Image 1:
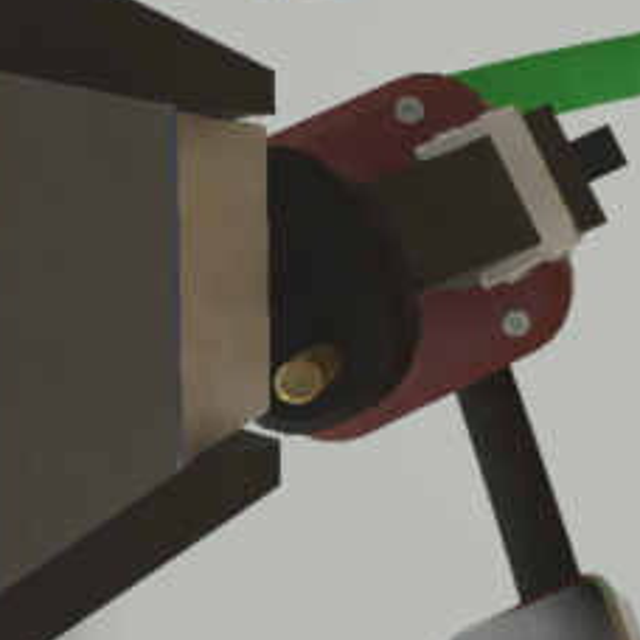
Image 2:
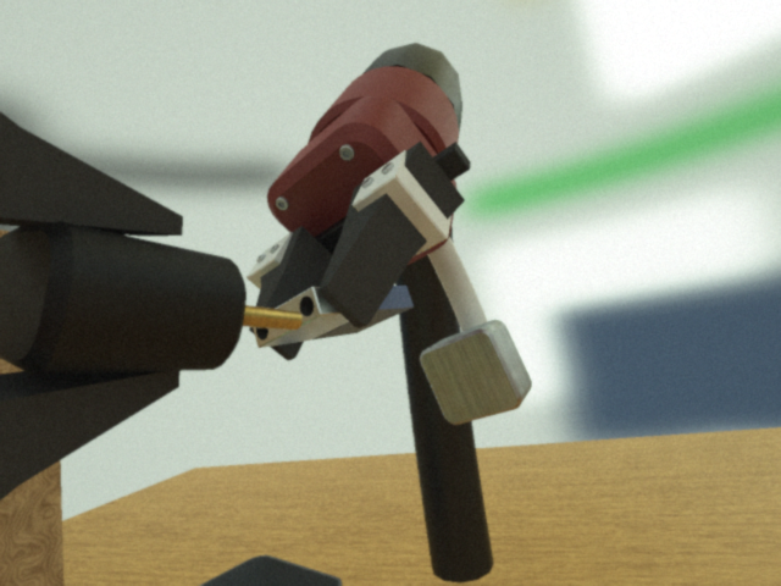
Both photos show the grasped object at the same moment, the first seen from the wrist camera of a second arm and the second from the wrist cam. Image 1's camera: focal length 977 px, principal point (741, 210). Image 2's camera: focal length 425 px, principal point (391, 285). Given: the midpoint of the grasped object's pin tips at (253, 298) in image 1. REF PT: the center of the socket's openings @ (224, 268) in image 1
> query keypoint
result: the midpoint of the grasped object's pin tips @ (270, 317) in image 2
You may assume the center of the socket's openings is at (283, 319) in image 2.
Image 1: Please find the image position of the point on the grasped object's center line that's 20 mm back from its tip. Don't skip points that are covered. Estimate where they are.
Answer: (287, 290)
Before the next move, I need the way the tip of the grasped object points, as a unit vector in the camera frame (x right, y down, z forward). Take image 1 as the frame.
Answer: [0.28, -0.04, -0.96]
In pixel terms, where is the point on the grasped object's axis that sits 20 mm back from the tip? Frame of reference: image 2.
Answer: (194, 309)
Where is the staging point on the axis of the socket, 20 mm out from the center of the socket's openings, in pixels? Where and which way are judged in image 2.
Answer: (214, 325)
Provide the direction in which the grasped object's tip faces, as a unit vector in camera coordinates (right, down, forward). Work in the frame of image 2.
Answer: [0.57, 0.14, 0.81]
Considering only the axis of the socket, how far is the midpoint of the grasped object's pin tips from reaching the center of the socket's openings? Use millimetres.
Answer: 6.8 mm
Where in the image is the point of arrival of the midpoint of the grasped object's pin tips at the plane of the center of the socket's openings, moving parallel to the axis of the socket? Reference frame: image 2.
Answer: (292, 315)
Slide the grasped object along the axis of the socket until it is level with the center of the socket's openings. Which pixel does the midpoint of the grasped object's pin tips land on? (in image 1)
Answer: (227, 306)
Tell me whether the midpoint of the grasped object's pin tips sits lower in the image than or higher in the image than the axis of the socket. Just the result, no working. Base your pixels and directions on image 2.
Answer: higher
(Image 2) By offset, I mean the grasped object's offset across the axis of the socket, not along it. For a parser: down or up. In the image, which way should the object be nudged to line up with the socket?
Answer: down
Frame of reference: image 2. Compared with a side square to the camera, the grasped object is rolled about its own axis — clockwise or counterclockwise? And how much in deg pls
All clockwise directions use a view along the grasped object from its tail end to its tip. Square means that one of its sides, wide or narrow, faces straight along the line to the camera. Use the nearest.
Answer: 2 deg clockwise
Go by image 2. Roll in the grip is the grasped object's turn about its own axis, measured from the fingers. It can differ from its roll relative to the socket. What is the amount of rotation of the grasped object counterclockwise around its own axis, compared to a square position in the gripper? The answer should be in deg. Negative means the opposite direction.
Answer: 0
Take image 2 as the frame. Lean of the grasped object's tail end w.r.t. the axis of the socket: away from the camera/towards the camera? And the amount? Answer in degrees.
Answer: 1 deg towards
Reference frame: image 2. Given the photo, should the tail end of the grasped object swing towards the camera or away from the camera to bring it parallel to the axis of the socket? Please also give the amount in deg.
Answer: 1 deg away
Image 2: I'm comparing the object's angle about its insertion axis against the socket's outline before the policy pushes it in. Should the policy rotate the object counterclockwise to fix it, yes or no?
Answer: Yes.
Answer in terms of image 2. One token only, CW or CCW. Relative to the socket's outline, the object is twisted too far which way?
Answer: CW
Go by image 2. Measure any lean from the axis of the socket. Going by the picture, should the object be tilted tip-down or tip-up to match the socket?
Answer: tip-up
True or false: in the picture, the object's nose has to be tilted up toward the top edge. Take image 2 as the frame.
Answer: True
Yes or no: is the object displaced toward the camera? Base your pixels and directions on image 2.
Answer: Yes
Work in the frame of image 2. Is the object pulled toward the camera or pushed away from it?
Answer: pulled
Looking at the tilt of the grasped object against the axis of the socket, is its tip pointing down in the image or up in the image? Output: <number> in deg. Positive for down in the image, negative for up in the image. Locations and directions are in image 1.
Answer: -1
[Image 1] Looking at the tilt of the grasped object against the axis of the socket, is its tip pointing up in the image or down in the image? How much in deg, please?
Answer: 1 deg up
